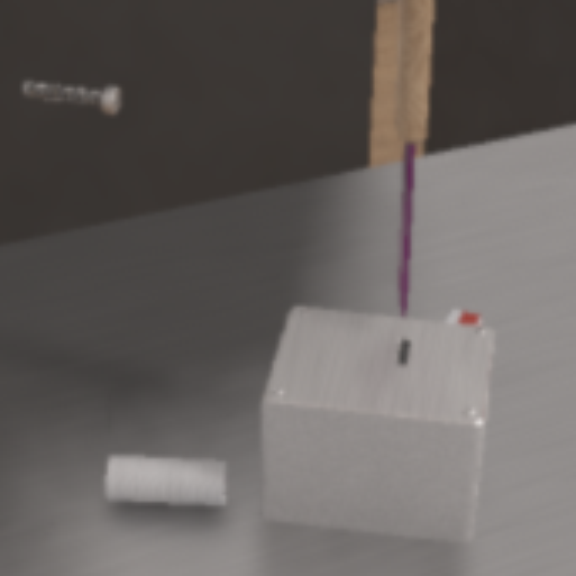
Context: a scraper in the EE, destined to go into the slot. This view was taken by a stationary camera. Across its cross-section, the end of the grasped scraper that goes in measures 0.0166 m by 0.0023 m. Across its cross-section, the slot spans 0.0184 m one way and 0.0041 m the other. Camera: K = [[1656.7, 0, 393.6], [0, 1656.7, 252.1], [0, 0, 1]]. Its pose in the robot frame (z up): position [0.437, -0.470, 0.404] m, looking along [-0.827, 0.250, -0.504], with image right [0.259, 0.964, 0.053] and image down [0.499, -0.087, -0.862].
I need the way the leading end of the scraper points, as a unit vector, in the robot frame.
[0.01, 0.01, -1.00]
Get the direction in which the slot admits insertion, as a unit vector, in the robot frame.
[0.00, 0.00, -1.00]
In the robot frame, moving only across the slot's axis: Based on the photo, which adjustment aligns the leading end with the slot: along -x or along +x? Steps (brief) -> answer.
Move right ≈ 1.6 mm, along [0.30, 0.95, 0.00]
Move farther from the camera ≈ -16.6 mm, along [-0.95, 0.30, 0.00]
x: 1.6 × 0.3 + -16.6 × -0.95 = 16.2 mm
Final answer: +x
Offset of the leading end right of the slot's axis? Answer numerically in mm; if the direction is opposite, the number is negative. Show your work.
Leading end at [401, 309], slot at [403, 351]
Gap along the axis ≈ 8.5 mm
Pushed straight in, it lands at [400, 327]
Its miss has a component of 4.3 px left
Scale that way ≈ 2.61 px/mm
Offset = 4.3 / 2.61 = 1.6 mm
Final answer: -1.6
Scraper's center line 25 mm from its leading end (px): [404, 253]
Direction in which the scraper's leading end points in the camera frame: [-0.04, 0.87, 0.50]
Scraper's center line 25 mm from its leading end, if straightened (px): [405, 253]
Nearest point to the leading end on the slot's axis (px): [404, 333]
